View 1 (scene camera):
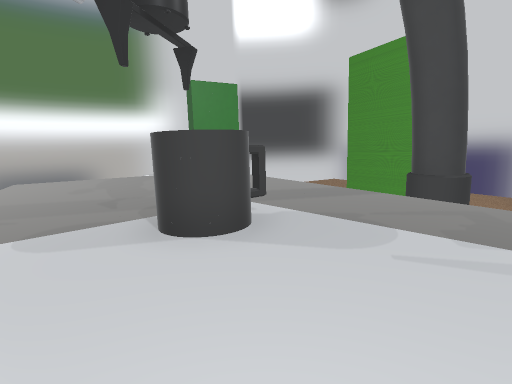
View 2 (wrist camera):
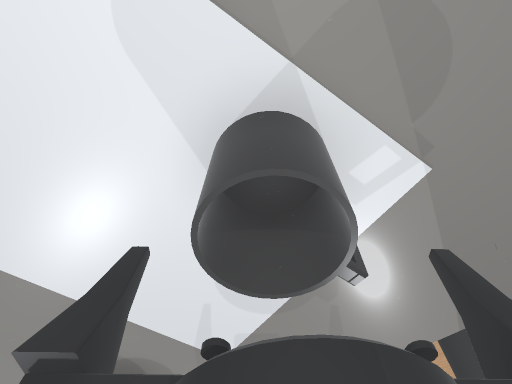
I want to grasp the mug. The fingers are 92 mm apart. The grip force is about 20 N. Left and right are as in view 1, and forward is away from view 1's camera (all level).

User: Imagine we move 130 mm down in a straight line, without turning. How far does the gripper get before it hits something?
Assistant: About 93 mm
